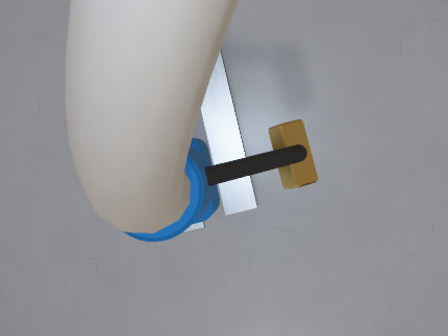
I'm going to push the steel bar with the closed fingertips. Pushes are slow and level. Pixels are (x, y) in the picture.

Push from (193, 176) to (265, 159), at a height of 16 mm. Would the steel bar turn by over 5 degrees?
Yes

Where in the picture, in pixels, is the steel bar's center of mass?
(222, 125)

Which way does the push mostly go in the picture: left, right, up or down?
right
